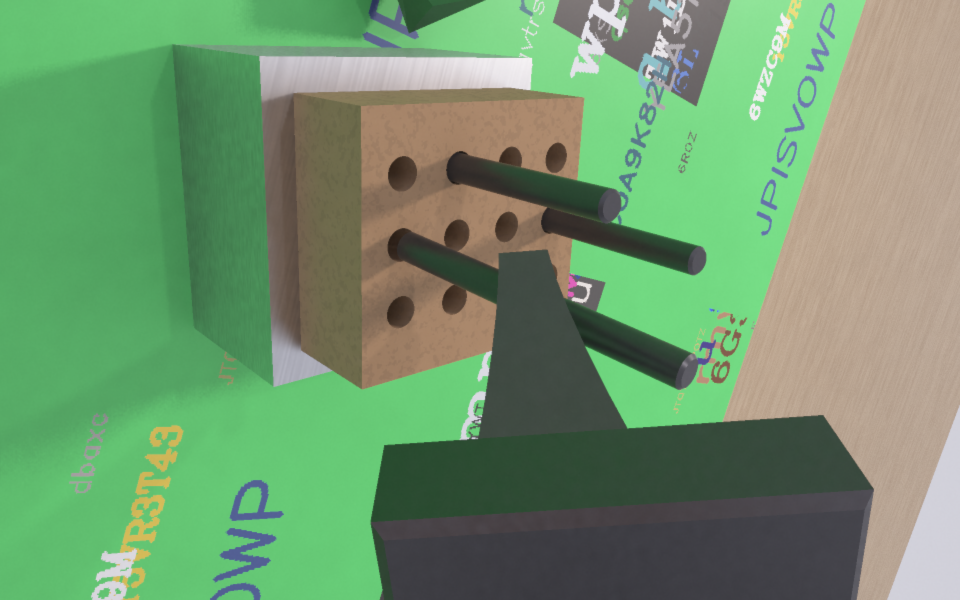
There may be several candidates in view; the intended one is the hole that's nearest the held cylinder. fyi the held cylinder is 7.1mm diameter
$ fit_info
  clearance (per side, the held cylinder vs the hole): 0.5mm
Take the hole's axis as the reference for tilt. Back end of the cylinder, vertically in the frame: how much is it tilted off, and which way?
2.3°, down

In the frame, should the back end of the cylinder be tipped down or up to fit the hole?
up

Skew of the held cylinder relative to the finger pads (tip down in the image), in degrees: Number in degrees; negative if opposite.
-6.5

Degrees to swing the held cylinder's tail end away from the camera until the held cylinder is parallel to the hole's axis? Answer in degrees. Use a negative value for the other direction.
-8.1

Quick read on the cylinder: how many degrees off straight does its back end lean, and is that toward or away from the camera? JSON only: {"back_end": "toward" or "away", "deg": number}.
{"back_end": "away", "deg": 8.1}

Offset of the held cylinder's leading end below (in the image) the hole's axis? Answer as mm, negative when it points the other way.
-0.3

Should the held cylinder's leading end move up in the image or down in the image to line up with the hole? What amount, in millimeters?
Down, 0.3 mm

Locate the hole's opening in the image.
(401, 245)

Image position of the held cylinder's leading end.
(406, 245)

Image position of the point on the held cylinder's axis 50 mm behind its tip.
(576, 322)

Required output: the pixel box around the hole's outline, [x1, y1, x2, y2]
[387, 228, 415, 261]

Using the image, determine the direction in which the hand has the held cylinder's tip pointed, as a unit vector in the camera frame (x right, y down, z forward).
[-0.73, -0.34, 0.60]

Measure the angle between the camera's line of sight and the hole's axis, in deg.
38.7 deg

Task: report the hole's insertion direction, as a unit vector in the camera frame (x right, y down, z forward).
[-0.65, -0.28, 0.70]

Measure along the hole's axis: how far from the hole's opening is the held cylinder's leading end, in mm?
1.5 mm

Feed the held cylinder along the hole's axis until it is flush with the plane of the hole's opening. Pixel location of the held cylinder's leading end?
(402, 244)
